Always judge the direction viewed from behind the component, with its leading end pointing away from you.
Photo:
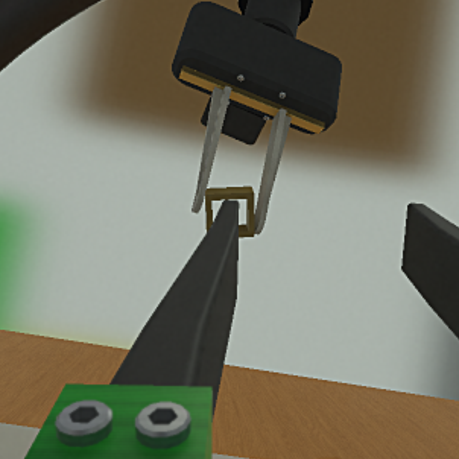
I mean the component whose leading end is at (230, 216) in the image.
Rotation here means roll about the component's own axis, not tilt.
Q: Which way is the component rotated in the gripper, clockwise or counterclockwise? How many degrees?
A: Clockwise, 24 deg

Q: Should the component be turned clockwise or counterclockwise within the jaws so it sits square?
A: Counterclockwise

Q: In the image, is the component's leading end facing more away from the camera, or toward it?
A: Toward
